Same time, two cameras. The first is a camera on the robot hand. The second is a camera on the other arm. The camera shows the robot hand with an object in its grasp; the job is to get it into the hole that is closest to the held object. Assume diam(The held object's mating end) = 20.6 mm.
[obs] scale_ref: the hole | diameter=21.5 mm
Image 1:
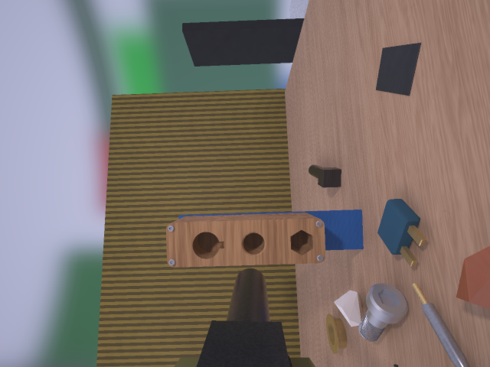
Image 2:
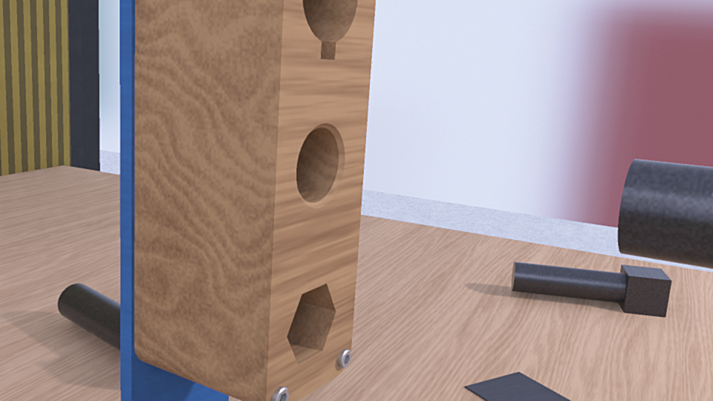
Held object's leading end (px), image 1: (250, 283)
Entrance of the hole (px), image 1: (253, 244)
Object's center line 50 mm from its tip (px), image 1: (248, 323)
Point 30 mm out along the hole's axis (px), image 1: (254, 251)
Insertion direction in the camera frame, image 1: [0.01, 0.01, 1.00]
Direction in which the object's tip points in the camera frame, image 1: [0.04, 0.02, 1.00]
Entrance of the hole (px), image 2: (321, 166)
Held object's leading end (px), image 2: (629, 206)
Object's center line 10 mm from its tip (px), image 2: (679, 213)
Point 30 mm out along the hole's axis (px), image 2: (416, 182)
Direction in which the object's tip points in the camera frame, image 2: [-0.86, -0.14, 0.50]
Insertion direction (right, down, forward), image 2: [-0.85, -0.17, 0.50]
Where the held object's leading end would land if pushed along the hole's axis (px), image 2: (308, 152)
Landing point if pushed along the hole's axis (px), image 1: (249, 251)
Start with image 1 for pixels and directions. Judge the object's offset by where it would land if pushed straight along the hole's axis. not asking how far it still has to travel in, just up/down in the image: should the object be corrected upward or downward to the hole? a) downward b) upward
b
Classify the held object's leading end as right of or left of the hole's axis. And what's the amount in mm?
Left, 4 mm
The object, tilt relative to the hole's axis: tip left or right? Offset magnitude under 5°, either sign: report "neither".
neither
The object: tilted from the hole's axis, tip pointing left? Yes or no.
No
